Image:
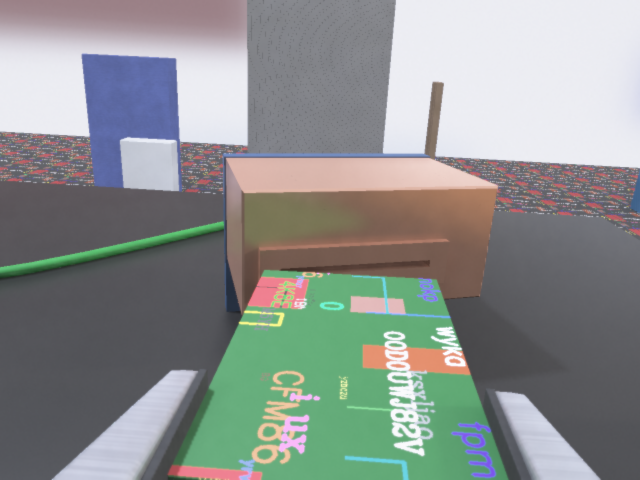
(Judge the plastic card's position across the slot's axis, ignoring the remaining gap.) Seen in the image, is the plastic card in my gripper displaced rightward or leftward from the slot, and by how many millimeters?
Leftward, 8.9 mm

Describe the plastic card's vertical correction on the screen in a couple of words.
Move it down

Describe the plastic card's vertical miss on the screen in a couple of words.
Too far up

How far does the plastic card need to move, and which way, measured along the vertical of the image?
5.4 mm toward the bottom

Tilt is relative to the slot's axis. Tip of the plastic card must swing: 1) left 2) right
1
